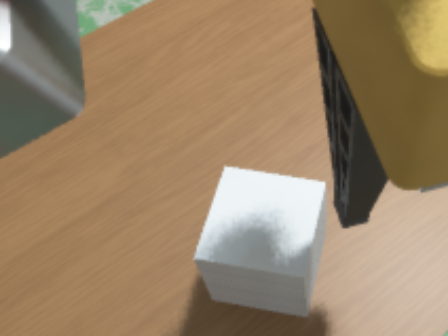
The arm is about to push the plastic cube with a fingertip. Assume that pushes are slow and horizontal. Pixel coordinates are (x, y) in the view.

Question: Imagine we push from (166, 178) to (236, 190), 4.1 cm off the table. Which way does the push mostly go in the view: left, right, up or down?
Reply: right

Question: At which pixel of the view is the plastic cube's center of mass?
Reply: (267, 243)

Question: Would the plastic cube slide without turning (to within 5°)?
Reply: No
